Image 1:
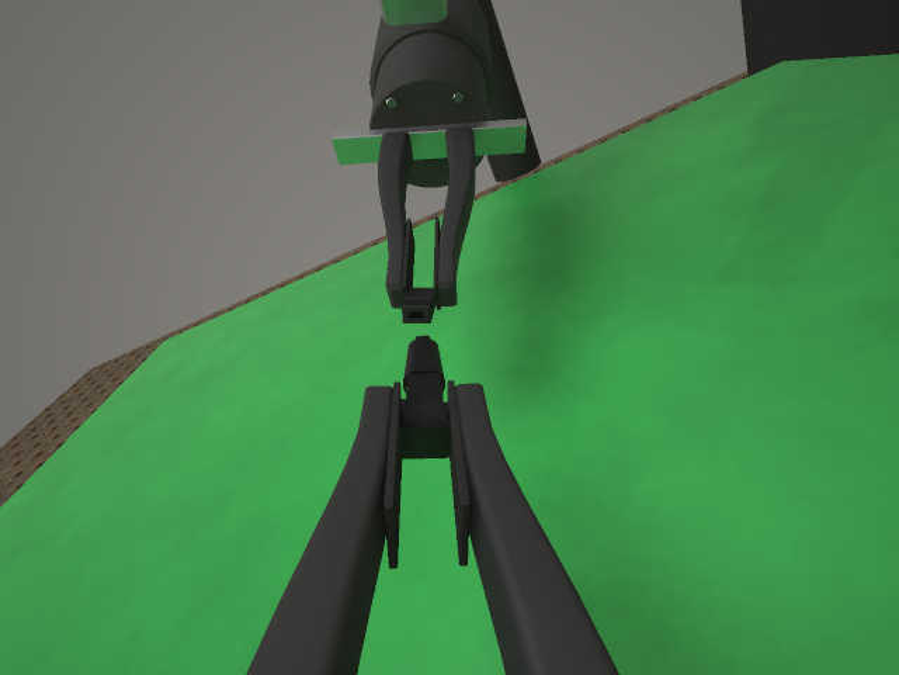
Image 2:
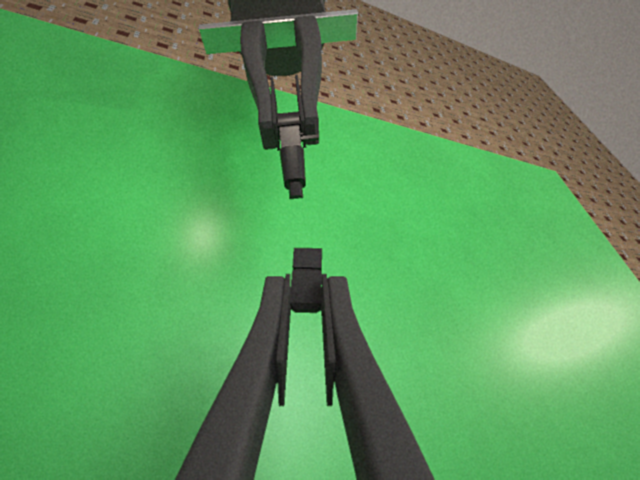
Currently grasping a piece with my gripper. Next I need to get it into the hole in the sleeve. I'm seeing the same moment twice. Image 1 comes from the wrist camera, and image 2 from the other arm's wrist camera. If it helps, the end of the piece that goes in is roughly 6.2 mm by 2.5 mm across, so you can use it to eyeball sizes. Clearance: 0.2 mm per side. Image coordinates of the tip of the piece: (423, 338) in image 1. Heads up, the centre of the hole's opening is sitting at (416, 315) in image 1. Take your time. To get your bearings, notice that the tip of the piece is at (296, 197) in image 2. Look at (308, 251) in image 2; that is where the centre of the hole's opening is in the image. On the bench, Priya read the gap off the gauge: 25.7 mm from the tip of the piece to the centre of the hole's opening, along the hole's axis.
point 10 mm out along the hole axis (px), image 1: (412, 325)
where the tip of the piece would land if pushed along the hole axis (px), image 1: (431, 310)

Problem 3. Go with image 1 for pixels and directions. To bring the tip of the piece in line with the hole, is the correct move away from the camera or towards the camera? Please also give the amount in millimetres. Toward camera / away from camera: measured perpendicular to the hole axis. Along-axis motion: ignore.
away, 3.7 mm

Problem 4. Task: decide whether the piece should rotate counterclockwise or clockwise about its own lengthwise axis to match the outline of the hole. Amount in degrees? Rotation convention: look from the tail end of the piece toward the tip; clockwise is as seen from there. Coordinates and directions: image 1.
counterclockwise, 2.1°
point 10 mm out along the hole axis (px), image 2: (309, 230)
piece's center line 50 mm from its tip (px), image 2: (289, 123)
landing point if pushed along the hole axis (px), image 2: (292, 249)

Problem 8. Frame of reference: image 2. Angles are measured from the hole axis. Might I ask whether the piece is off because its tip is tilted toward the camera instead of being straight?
Yes

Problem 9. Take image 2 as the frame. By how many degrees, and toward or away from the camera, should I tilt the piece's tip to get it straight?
3.3 degrees, away from the camera.

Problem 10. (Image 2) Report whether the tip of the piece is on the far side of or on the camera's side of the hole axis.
camera's side

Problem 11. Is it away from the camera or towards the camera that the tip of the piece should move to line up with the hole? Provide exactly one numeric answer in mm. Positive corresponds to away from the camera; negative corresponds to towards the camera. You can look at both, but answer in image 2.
1.3
